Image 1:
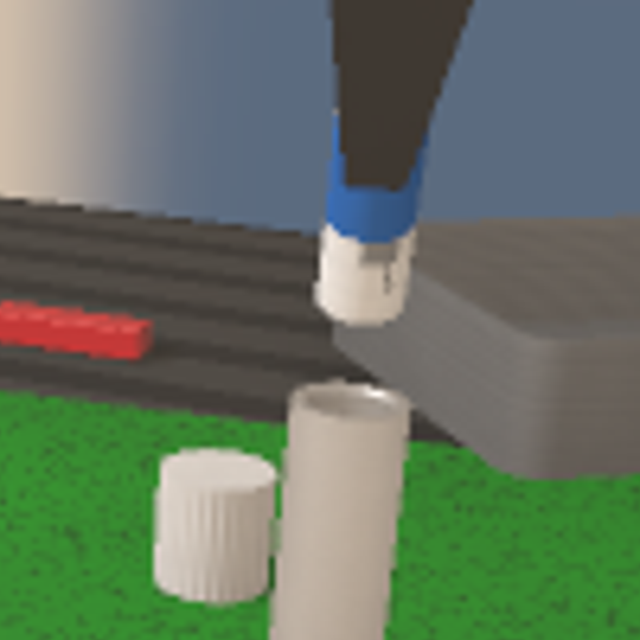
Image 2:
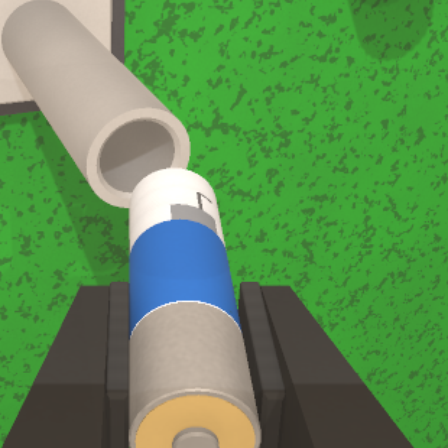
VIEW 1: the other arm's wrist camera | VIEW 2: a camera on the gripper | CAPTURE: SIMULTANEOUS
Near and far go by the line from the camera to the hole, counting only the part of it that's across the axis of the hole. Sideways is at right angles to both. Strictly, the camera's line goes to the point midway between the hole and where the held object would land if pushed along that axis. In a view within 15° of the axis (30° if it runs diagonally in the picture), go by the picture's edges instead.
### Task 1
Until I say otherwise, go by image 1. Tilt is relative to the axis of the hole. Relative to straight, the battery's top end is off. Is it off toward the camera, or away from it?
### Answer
toward
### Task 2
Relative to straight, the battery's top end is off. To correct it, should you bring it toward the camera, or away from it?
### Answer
away
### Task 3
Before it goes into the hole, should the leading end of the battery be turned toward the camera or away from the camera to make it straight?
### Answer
toward
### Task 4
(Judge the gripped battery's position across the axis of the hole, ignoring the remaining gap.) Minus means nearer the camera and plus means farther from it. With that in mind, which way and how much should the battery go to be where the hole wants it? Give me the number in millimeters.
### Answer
+0.8 mm
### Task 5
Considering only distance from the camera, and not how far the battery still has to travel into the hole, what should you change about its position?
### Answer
Move it farther from the camera
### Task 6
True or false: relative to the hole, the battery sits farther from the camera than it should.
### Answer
False
